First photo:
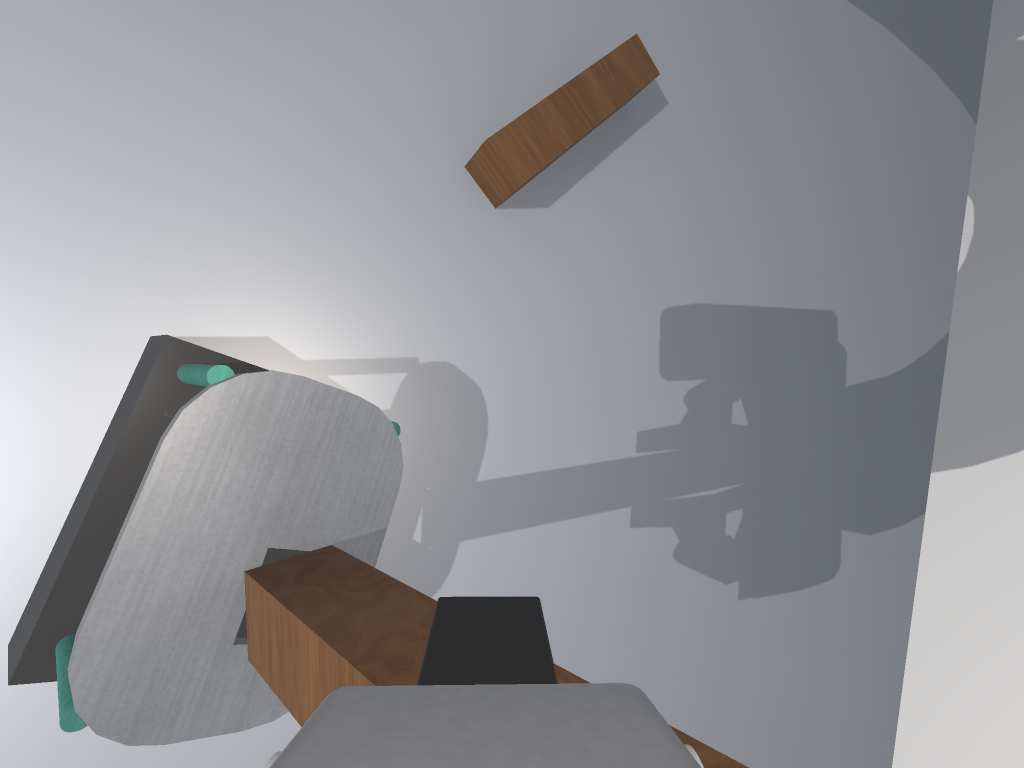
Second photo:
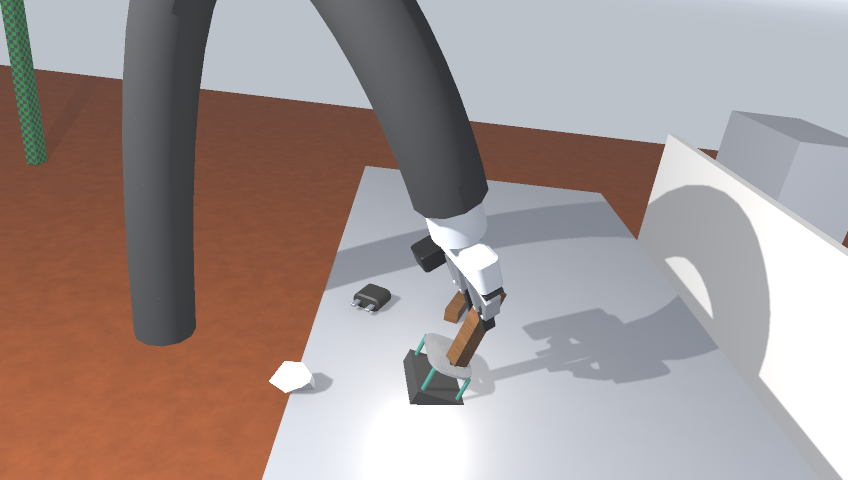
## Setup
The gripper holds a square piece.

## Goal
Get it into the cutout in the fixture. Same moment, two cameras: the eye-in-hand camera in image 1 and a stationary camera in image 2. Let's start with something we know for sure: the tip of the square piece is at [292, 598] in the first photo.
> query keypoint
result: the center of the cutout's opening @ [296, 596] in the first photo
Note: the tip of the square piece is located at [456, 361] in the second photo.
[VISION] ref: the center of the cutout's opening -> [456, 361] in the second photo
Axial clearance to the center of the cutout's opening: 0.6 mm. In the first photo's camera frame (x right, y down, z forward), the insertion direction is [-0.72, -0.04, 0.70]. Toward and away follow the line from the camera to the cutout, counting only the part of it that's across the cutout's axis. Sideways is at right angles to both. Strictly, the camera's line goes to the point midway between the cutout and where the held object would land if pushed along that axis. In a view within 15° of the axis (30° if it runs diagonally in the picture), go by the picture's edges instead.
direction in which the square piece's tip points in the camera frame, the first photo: [-0.73, 0.00, 0.69]
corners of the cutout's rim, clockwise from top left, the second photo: [447, 354], [462, 358], [465, 369], [450, 364]
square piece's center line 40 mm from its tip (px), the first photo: [389, 677]
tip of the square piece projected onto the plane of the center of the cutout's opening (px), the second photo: [455, 361]
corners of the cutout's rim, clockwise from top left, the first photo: [268, 547], [349, 554], [322, 640], [232, 645]
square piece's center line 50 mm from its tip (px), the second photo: [475, 325]
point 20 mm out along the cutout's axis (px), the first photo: [336, 632]
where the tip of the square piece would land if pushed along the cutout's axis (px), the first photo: [291, 597]
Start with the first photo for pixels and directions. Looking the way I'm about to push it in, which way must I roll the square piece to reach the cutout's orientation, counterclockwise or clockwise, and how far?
Clockwise, 22°.
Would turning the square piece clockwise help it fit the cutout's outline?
Yes.
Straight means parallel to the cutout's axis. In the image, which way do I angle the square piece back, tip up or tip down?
Tip up
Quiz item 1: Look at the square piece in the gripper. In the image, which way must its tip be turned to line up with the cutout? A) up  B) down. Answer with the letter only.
A
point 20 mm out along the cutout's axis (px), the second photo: [464, 348]
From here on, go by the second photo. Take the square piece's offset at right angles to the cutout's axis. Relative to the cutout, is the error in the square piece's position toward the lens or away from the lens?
Toward the lens
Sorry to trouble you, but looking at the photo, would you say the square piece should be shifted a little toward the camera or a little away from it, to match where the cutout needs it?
away
